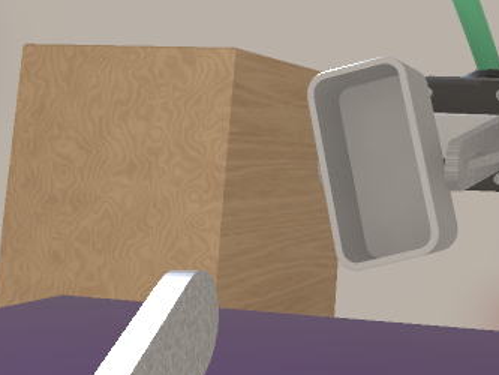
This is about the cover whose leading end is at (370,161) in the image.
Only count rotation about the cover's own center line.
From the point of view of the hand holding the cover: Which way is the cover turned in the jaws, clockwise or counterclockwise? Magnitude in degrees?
16 deg clockwise
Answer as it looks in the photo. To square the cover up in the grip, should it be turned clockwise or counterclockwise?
clockwise
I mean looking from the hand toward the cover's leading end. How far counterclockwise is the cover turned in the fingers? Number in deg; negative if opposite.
-16
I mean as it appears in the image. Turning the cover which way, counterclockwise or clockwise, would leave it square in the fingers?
clockwise
